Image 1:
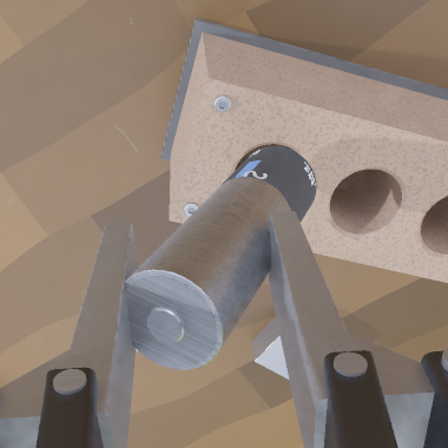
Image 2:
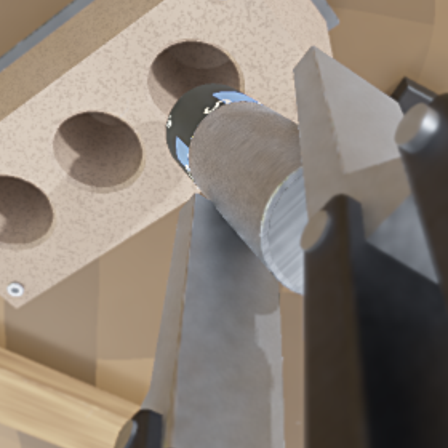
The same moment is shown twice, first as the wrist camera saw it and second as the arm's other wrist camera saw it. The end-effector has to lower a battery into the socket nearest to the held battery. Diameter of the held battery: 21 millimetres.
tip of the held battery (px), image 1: (277, 183)
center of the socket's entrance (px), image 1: (270, 180)
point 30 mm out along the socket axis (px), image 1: (285, 232)
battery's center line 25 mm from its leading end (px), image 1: (247, 221)
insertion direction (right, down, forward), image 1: [-0.03, -0.56, 0.83]
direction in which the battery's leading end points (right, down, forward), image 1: [0.37, -0.48, 0.80]
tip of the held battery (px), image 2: (212, 130)
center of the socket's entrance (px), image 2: (193, 86)
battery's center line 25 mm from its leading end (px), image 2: (243, 156)
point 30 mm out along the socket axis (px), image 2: (184, 152)
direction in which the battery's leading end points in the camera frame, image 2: [-0.33, -0.27, 0.91]
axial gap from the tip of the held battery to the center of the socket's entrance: 14.7 mm
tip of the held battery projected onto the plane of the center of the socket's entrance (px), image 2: (215, 100)
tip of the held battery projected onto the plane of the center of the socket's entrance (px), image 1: (271, 161)

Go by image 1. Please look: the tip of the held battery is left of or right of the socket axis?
right

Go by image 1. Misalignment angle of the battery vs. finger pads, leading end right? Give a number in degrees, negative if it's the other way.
24

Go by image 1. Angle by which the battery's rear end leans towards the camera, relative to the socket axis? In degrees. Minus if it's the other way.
11

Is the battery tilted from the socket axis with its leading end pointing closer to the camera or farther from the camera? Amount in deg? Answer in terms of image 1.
11° farther

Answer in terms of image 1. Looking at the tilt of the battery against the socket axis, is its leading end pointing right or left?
right

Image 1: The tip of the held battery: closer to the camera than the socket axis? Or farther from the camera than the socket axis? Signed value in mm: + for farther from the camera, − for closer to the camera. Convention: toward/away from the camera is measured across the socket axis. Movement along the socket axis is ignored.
-5.8

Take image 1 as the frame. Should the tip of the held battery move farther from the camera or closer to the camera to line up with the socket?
farther

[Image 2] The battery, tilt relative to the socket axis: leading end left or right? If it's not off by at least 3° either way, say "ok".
left
